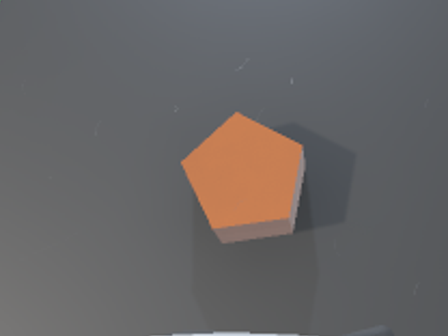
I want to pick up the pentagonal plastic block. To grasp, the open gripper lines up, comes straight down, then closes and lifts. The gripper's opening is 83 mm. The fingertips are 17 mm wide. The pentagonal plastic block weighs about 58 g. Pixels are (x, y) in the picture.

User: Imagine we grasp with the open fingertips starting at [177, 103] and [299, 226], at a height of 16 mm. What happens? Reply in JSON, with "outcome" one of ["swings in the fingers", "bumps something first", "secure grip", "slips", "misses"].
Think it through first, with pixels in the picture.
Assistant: Way in: clear.
The fingers overlap it by 18 mm from their tips.
Width at the pads: 50 mm
Once gripped, the pads press on it head-on.
Weight: about 58 g
Center of mass: [248, 182], 4 mm horizontally from the middle of where it's gripped
The pads can hold that.
Answer: {"outcome": "secure grip"}
